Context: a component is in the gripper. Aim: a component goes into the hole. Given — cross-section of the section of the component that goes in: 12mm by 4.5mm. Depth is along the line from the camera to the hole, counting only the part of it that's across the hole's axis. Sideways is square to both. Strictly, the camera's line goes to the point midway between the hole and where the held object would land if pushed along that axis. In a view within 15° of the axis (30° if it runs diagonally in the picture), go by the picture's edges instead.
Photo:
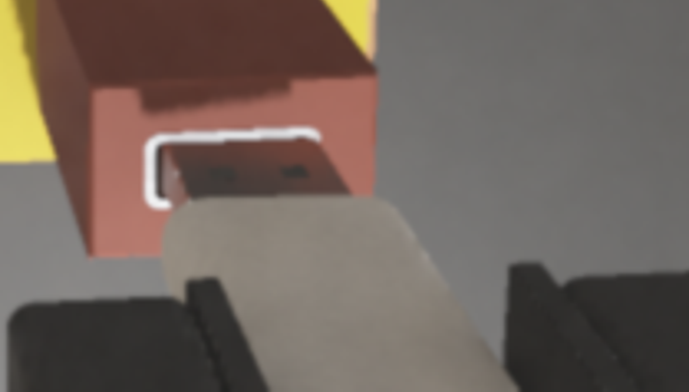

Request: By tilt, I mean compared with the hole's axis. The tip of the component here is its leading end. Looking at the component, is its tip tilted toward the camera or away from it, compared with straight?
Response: away
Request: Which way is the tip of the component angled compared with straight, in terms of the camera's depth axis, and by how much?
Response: Away from the camera, 5°
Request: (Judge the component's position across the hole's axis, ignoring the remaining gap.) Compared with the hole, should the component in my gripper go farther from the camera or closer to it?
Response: It should go farther from the camera.
